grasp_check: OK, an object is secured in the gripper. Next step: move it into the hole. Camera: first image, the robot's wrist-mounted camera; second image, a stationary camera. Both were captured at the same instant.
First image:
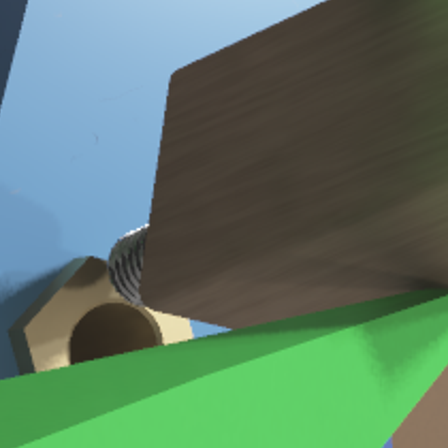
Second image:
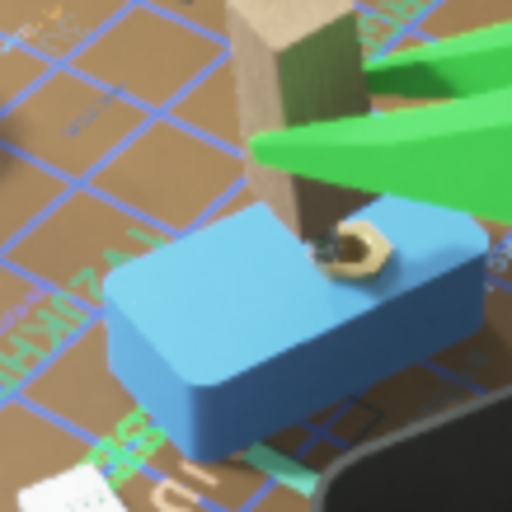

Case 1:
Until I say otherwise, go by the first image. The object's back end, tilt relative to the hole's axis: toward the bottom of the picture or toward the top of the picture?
Up

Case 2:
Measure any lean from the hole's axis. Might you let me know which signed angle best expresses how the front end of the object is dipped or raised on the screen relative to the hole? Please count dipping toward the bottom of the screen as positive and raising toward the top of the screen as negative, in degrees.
+9°
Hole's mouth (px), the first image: (116, 349)
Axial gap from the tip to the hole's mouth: 3.4 mm
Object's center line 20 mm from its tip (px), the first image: (251, 221)
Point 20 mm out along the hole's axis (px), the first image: (227, 339)
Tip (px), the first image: (142, 270)
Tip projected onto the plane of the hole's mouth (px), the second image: (324, 263)
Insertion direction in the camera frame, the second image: [-0.01, 0.66, 0.75]
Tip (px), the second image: (325, 253)
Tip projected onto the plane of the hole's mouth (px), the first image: (124, 272)
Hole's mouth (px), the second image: (350, 247)

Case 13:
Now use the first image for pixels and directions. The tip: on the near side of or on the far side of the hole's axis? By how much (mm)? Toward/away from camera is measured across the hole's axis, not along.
1.6 mm to the far side
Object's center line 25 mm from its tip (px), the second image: (314, 182)
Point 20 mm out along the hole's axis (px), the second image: (351, 183)

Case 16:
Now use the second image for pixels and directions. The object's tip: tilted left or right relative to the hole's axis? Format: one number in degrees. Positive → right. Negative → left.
5

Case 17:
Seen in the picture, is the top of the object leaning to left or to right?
left
